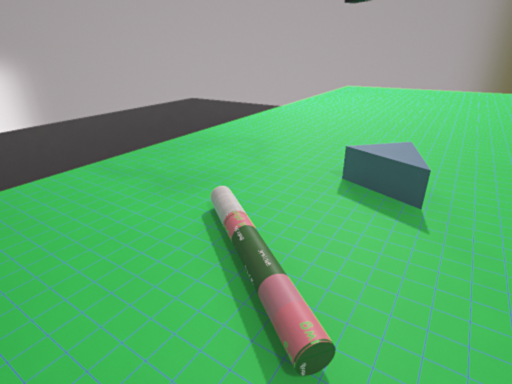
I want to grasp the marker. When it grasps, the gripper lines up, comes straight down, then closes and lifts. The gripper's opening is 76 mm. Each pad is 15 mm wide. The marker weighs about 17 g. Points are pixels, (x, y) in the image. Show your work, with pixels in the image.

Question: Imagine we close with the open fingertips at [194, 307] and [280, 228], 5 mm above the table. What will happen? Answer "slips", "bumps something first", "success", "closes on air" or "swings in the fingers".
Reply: Way in: clear.
The fingers overlap it by 11 mm from their tips.
Width at the pads: 28 mm
Once gripped, the pads press on it head-on.
Weight: about 17 g
Center of mass: [251, 247], 2 mm horizontally from the middle of where it's gripped
The pads can hold that.
Answer: success
